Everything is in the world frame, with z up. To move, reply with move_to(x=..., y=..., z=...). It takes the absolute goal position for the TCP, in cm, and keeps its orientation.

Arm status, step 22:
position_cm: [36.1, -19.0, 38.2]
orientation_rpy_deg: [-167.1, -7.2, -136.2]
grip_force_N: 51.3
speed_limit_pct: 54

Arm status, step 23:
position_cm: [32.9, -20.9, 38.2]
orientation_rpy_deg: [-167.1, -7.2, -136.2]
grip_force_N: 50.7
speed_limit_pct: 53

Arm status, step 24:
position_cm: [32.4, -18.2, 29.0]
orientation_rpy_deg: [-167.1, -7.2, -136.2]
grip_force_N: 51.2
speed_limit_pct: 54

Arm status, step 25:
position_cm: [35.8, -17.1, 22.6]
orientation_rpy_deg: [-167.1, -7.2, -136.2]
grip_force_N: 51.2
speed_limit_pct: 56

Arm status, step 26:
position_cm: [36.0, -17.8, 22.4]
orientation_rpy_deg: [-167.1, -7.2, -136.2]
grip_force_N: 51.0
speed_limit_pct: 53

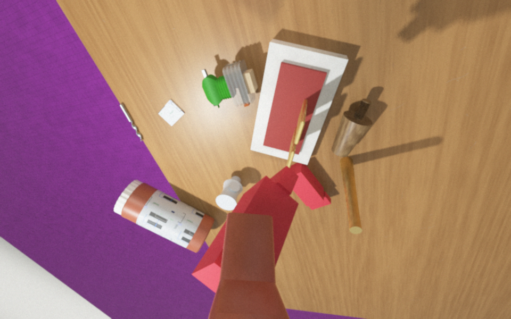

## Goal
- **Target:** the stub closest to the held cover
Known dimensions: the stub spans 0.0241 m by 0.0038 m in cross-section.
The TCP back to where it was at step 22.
move_to(x=36.1, y=-19.0, z=38.2)
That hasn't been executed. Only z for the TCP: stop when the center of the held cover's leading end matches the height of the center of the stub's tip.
move_to(x=36.0, y=-17.8, z=15.6)
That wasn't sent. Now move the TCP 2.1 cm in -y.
move_to(x=36.0, y=-19.9, z=22.4)
